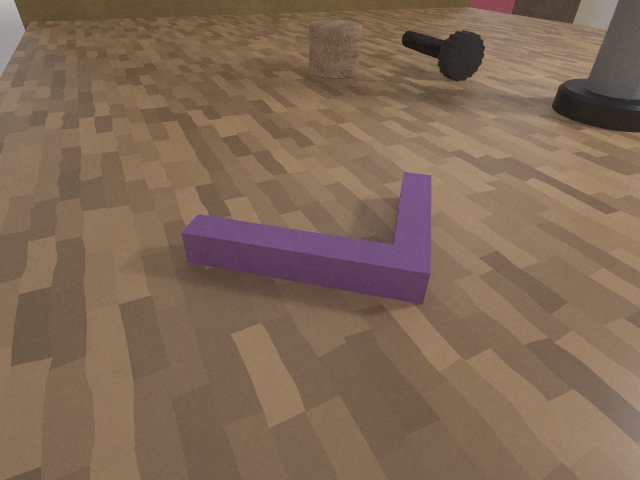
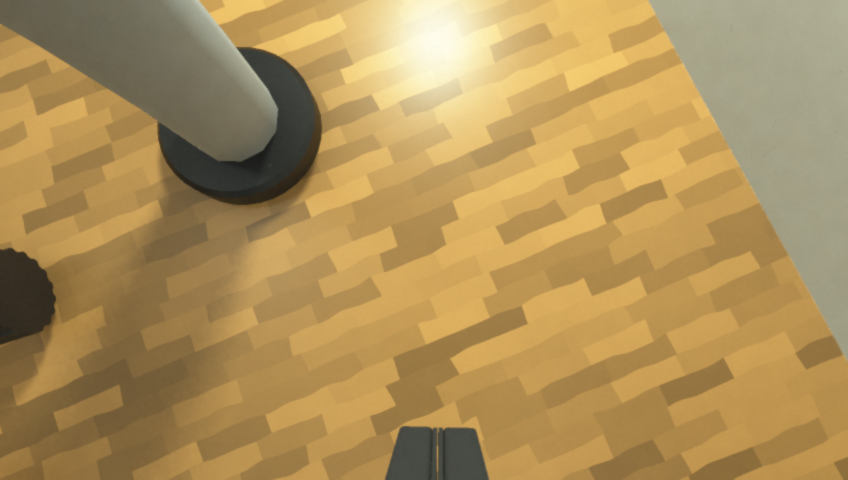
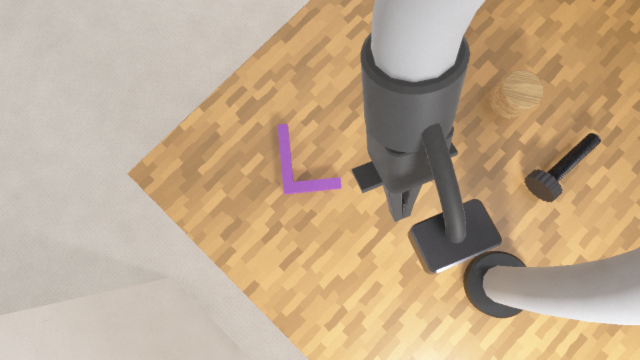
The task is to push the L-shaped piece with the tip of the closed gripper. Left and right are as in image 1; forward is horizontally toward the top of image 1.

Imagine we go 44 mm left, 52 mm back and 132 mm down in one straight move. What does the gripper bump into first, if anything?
Nothing
